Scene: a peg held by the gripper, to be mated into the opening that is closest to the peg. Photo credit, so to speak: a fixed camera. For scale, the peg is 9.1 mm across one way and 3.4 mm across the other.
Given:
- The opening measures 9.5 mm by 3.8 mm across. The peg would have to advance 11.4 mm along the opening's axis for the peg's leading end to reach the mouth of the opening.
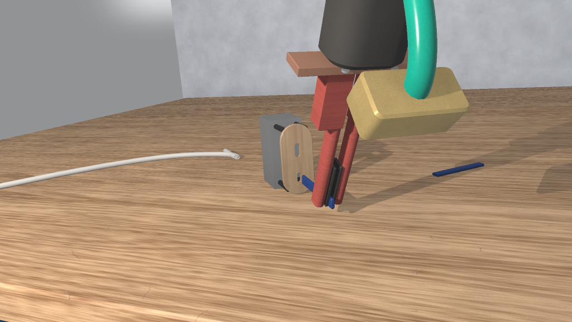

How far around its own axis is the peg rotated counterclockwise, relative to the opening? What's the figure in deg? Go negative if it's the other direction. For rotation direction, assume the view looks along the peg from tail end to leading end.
-2
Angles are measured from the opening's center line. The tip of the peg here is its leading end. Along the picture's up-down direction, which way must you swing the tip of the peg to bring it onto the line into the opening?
Downward
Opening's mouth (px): x=299, y=177
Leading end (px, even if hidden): x=303, y=179
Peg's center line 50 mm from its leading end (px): x=325, y=197
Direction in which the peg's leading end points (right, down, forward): [-0.32, -0.26, 0.91]
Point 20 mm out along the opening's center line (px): x=306, y=182
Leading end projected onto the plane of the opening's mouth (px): x=299, y=176
